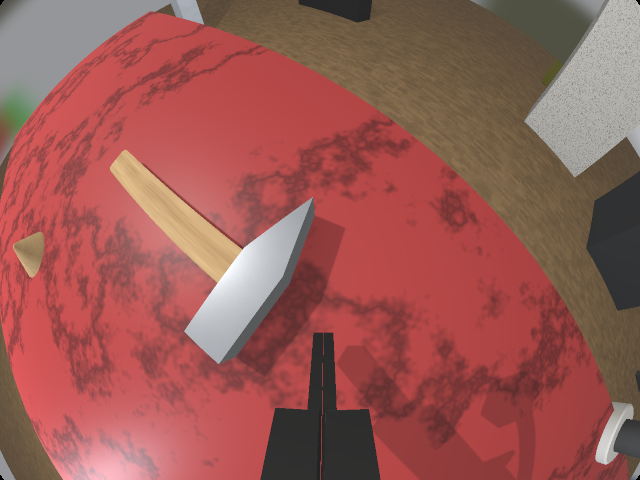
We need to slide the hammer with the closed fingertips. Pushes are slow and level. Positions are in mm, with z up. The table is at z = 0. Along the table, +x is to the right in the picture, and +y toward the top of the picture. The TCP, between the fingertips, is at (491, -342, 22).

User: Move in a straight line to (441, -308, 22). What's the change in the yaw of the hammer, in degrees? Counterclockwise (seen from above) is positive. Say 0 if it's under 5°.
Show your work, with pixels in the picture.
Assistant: The push goes from (323, 344) to (235, 280).
In the picture, it goes mostly left.
The center of mass is at (239, 280). Projected to the push's height, it's at (235, 278).
The push's line passes through the center of mass.
Pushing left, through the center of mass, slides it with almost no turn.
Answer: 0
